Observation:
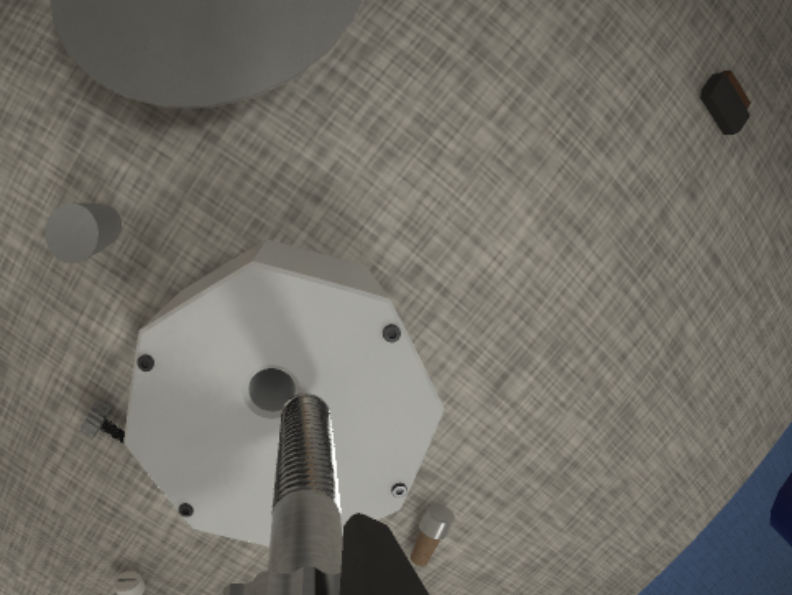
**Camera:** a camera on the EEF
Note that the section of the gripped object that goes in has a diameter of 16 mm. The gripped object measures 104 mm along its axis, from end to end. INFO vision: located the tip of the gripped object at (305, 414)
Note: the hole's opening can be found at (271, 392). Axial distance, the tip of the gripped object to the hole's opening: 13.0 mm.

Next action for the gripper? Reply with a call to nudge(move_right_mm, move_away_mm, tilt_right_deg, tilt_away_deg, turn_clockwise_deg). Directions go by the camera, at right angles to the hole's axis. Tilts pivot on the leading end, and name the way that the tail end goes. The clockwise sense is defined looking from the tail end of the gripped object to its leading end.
nudge(-11.7, -1.1, 0, 0, 0)
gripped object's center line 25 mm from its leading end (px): (306, 455)
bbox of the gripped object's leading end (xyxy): [283, 394, 328, 434]
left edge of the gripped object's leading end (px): (283, 413)
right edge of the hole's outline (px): (295, 394)
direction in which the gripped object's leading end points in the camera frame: [0.01, -0.39, 0.92]
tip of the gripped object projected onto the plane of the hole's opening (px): (305, 397)
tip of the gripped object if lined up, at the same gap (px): (269, 409)
